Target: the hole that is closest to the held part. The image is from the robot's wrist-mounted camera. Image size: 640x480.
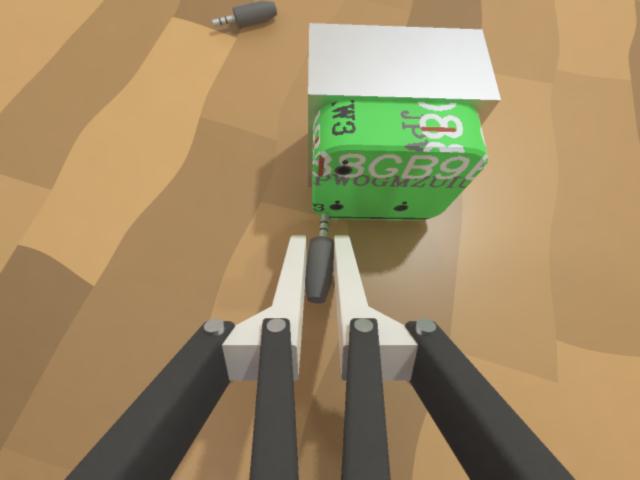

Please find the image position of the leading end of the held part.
x=325, y=214
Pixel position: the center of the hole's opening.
x=336, y=207
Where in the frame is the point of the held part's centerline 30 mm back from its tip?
x=318, y=279
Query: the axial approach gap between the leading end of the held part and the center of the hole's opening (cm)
0.2 cm
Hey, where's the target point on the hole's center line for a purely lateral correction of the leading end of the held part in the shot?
x=336, y=210
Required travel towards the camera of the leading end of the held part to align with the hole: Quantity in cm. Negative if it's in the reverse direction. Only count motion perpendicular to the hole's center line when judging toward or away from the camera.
+0.4
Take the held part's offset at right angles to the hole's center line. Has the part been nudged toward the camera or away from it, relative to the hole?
Away from it
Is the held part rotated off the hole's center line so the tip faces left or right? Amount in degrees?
right, 5°
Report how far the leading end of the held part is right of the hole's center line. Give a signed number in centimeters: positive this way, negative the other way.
-0.5
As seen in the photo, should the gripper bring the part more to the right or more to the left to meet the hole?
It should bring it more to the right.
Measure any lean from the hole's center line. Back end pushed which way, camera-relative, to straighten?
Away from the camera.
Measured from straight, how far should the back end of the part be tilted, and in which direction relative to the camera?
11°, away from the camera
